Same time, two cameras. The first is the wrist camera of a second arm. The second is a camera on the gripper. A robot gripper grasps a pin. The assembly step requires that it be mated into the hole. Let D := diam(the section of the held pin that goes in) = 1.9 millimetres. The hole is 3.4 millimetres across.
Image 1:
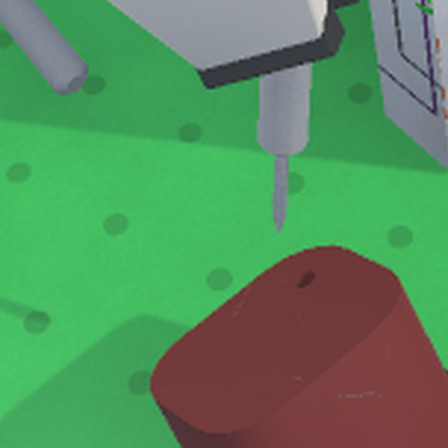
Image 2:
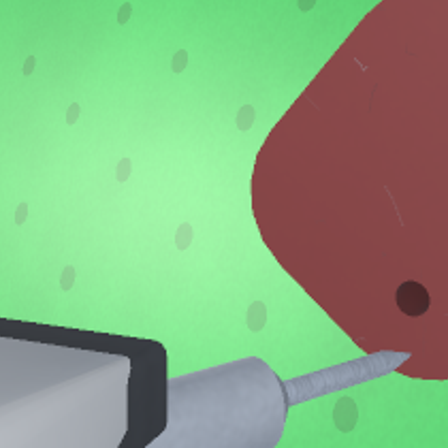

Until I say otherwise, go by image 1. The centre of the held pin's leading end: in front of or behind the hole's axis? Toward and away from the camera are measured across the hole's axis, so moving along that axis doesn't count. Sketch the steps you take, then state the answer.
Image 1: tip at x=278, y=232, hole at x=304, y=279
Image 2: tip at x=409, y=354, hole at x=412, y=298
Let g be the gap along the axis, d the offset away from image 1's camera, and s the offset to the right in image 1
s ≈ -0.2 mm
In image 1 it looks 7.3 mm out along the axis: 0.87 g + 0.49 d = 7.3
In image 2 it looks 2.9 mm across the axis (right is positive): 0.94 d - 0.34 s = 2.9
Solving: g = 6.7 mm, d = 3.0 mm
Final answer: Behind
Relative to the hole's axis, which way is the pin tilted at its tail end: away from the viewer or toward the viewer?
Toward
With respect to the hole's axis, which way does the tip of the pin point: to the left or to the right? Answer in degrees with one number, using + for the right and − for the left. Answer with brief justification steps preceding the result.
Tip at x=278, y=232
20 mm back along its center line: x=283, y=118
If it were straight, that would be at x=217, y=115
The difference has a component of 56.9 px to the right
At about 7.37 px/mm, that's 56.9 / 7.37 = 7.7 mm
Its tail end leans asin(7.7 / 20) = 23° that way, so its tip points to the left
Final answer: -23
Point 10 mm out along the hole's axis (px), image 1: x=274, y=221
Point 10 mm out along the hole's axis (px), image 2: x=378, y=337
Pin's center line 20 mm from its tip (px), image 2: x=218, y=415
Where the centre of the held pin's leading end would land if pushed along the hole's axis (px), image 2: x=430, y=327
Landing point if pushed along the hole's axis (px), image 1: x=298, y=270
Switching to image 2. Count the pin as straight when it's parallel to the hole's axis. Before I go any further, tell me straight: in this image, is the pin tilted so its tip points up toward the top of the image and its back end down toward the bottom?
No
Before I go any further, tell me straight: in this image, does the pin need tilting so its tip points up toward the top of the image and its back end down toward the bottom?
Yes
